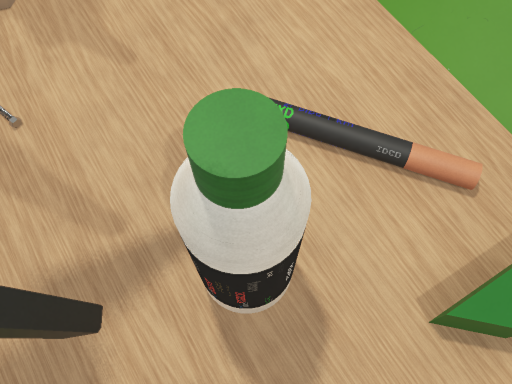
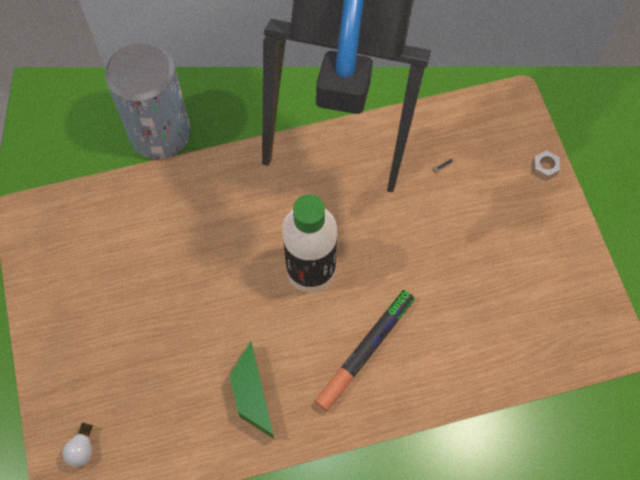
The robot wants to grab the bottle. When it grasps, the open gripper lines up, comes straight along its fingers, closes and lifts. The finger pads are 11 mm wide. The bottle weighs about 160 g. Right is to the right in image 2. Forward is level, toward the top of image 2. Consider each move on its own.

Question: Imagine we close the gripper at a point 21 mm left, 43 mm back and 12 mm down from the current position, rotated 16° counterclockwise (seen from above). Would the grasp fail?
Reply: No.

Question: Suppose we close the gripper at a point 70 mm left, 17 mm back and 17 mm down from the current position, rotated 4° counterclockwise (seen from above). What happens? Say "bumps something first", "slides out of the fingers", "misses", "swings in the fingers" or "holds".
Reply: bumps something first

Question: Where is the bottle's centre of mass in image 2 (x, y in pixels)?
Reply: [310, 245]

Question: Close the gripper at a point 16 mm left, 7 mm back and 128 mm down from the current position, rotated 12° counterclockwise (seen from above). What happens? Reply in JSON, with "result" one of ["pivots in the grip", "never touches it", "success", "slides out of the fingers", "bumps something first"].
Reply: {"result": "slides out of the fingers"}

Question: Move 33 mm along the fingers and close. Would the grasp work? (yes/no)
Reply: no

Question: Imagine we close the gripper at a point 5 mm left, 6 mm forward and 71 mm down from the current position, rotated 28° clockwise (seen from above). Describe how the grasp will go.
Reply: The fingers miss it, and close on air.

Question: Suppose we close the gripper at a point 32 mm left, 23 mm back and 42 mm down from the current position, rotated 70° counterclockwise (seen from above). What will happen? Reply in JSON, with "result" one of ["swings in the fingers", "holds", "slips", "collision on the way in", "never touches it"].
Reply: {"result": "slips"}

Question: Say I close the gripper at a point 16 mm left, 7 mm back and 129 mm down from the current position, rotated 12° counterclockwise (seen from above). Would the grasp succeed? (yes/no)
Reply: no

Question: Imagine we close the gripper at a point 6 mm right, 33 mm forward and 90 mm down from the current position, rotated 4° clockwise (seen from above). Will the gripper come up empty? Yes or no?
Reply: Yes

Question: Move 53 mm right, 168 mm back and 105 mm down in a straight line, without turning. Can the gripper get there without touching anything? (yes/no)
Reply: no
